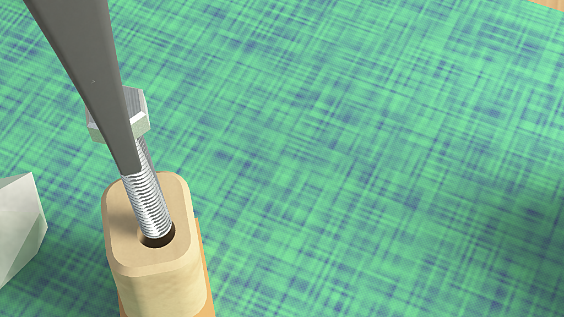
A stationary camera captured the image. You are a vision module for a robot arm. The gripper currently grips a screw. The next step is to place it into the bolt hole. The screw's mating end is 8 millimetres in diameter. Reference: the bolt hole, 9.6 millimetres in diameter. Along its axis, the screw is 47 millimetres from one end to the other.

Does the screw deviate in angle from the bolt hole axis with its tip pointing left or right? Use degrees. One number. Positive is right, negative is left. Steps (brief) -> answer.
Tip at [156, 225]
20 mm back along its center line: [140, 179]
If it were straight, that would be at [146, 182]
The difference has a component of 5.5 px left
At about 4.38 px/mm, that's 5.5 / 4.38 = 1.3 mm
Its back end leans asin(1.3 / 20) = 4° that way, so its tip points right
So: +4
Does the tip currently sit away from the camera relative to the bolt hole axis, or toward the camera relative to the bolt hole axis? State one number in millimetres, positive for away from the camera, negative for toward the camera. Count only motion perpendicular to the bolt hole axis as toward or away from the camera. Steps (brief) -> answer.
Tip at [156, 225], bolt hole at [156, 231]
Gap along the axis ≈ 1.3 mm
Pushed straight in, it lands at [157, 228]
Its miss has a component of 2.6 px away from the camera
Scale that way ≈ 3.45 px/mm
Offset = 2.6 / 3.45 = 0.8 mm
So: +0.8
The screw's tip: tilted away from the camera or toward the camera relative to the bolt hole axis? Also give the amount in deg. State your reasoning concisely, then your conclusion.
If it were straight, the screw would be seen about 31° from end-on
It's seen about 35° from end-on
Its back end leans 35 - 31 = 4° away from the camera, so its tip points toward the camera
So: Toward, 4°
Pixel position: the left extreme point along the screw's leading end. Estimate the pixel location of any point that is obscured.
[141, 230]
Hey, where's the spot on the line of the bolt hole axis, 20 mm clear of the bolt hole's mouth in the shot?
[146, 188]
